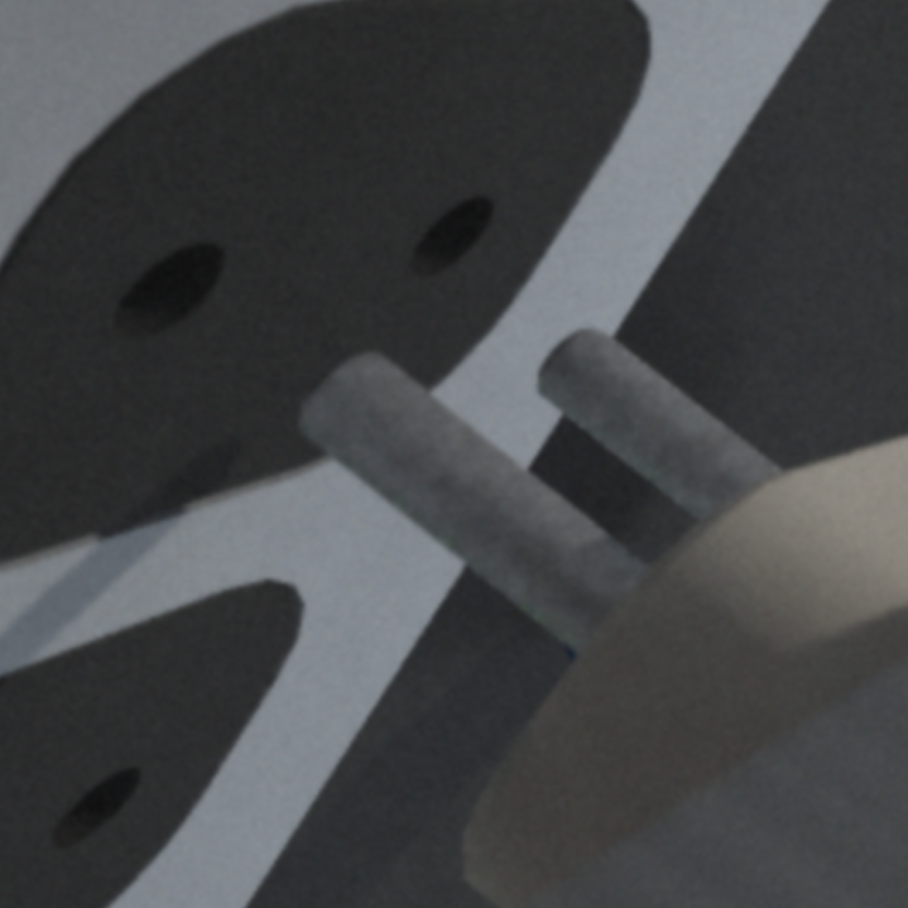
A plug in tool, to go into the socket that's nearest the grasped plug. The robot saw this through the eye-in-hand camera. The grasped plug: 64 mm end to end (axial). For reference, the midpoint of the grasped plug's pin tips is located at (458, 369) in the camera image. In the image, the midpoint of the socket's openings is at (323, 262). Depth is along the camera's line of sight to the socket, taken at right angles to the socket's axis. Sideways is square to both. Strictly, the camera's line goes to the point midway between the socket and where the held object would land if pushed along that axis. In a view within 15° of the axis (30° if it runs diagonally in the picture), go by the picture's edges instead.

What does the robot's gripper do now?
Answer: Twist the plug 8 deg counterclockwise, as seen from its tail end. Then slide it straight in.
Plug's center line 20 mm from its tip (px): (779, 622)
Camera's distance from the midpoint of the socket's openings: 11.7 cm
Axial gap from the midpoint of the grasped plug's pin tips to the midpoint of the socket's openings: 9 mm
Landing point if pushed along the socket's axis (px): (323, 262)
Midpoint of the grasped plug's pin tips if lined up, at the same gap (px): (458, 369)
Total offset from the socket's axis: 0 mm
